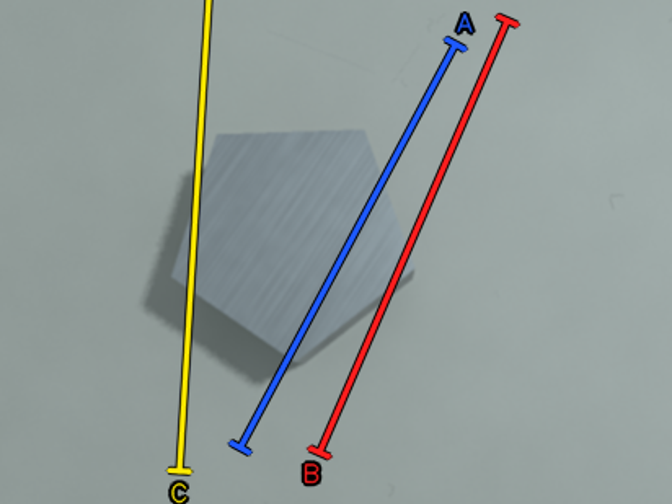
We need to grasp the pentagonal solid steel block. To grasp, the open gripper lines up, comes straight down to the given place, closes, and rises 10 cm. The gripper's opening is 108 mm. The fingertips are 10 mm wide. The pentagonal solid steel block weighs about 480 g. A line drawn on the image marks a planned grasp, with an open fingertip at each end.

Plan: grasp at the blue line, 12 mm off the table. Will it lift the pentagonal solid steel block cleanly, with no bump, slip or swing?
Yes
